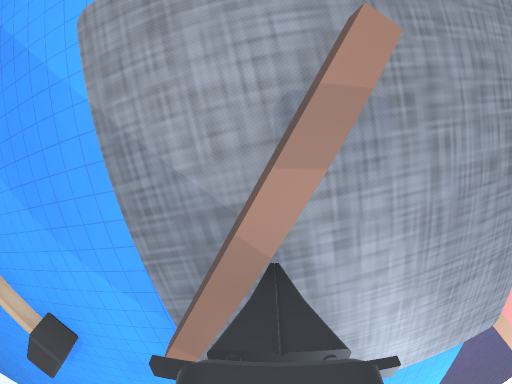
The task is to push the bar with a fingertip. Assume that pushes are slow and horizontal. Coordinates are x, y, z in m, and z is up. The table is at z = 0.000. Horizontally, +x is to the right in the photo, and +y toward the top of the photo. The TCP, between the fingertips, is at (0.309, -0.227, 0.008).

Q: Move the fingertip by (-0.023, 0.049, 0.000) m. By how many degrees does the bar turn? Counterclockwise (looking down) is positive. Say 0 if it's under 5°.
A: 0
